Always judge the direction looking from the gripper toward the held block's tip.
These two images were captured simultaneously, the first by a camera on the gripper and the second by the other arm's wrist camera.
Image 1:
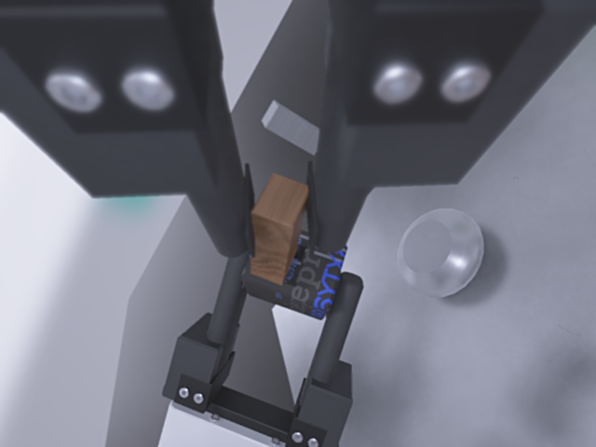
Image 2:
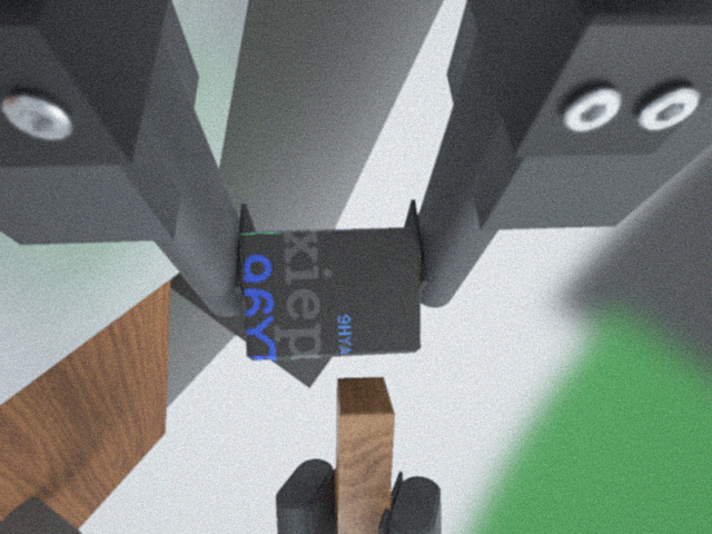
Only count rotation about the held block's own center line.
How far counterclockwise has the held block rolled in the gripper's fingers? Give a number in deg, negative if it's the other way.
-23
